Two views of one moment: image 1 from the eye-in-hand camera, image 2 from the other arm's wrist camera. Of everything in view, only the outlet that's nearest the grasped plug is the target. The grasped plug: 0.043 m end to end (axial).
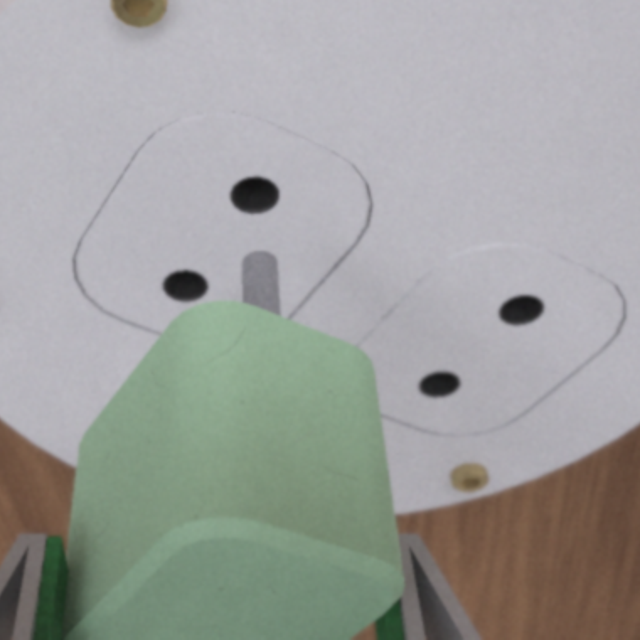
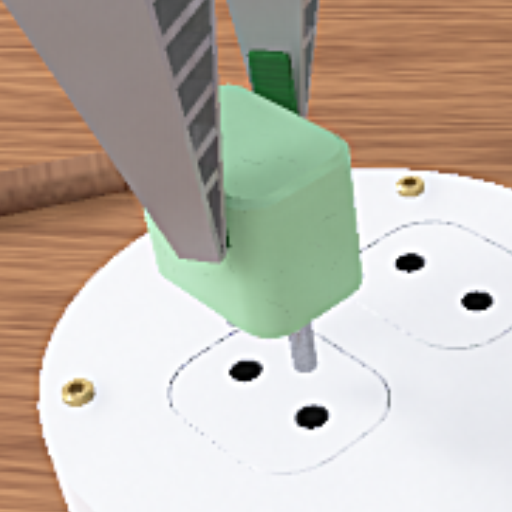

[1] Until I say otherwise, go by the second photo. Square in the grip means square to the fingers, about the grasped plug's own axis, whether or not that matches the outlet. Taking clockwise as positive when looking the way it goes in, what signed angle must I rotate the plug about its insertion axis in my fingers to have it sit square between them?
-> -29°

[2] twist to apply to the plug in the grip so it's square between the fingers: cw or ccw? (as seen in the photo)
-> ccw
